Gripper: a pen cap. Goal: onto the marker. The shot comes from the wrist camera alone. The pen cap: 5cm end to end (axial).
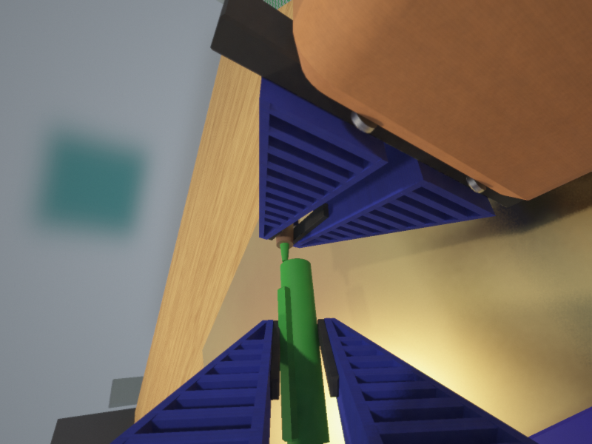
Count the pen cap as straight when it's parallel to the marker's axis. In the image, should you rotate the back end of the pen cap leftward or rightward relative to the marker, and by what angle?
Leftward, 2°
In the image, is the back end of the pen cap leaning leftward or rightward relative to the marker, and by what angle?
Rightward, 2°
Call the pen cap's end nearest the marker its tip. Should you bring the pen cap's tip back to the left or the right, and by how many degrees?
The right, 2°
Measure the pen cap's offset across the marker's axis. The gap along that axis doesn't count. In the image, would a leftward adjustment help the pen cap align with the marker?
Yes
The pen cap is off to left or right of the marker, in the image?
Right
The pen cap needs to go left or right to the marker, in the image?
Left
